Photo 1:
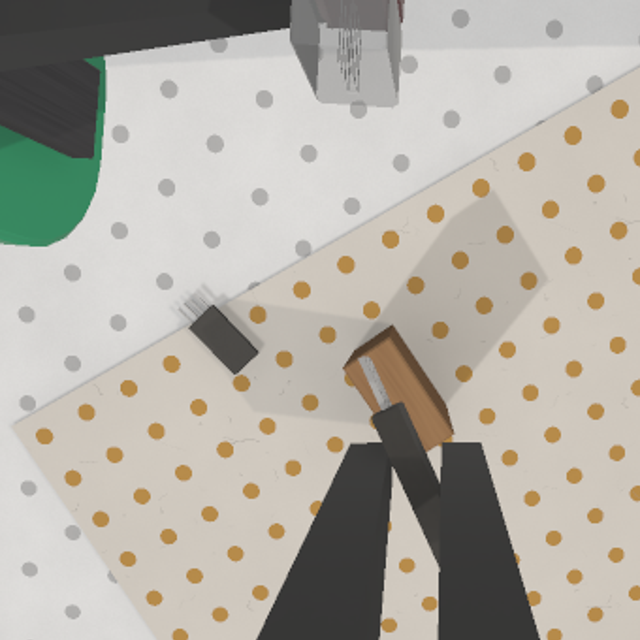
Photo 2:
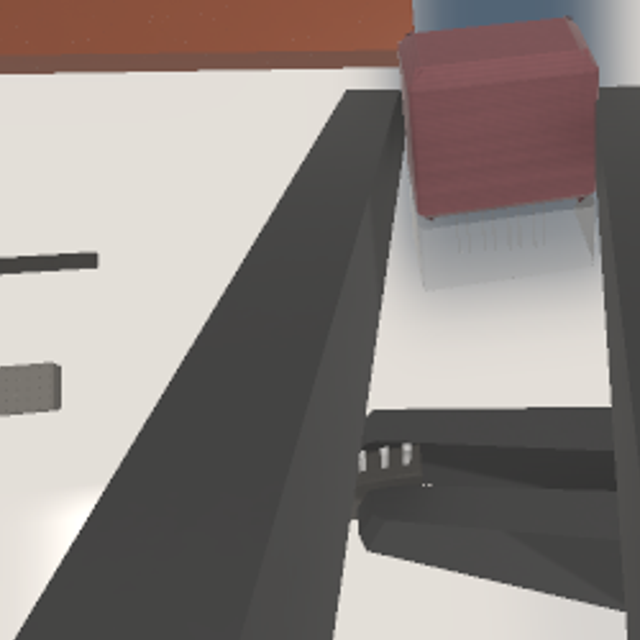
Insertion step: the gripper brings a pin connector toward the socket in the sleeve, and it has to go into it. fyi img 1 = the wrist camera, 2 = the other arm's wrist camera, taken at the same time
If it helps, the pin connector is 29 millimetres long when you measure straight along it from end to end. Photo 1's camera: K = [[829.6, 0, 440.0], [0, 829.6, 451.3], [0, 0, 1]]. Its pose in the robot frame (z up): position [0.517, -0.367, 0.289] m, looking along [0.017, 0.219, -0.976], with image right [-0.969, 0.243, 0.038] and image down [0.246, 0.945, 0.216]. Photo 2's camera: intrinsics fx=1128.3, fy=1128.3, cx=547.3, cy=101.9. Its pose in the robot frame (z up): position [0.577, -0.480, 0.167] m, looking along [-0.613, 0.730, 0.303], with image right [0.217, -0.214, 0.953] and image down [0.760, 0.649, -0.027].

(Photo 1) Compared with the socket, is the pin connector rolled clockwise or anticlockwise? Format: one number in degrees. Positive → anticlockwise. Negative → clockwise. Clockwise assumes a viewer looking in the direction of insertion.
0
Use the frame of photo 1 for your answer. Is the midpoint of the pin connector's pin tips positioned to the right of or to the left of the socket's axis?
Right
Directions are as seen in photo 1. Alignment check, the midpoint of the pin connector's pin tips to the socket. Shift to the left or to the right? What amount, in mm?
4 mm left
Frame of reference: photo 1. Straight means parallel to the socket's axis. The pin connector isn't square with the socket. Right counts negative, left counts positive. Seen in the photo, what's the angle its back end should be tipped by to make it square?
28°
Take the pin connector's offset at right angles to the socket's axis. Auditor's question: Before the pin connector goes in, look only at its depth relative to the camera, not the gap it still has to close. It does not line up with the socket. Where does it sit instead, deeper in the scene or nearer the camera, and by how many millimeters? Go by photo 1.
Deeper in the scene, 15 mm
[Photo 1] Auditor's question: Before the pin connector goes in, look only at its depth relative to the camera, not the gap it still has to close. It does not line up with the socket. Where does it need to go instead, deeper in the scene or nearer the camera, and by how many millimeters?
Nearer the camera, 15 mm
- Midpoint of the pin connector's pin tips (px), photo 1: (364, 357)
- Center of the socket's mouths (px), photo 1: (348, 78)
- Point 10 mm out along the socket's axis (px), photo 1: (342, 177)
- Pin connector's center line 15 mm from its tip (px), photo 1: (414, 468)
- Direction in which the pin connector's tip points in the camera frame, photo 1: [-0.41, -0.91, -0.08]
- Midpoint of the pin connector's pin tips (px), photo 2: (373, 452)
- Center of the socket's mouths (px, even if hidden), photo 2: (502, 251)
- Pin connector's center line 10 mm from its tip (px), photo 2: (373, 472)
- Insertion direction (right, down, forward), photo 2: [0.00, -0.84, -0.54]
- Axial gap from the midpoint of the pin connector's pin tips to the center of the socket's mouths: 28 mm
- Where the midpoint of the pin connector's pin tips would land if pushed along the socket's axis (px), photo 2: (349, 260)
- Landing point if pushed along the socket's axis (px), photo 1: (379, 126)
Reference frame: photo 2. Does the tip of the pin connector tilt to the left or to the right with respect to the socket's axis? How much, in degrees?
3° right
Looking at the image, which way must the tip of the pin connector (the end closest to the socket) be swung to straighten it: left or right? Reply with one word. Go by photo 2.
left
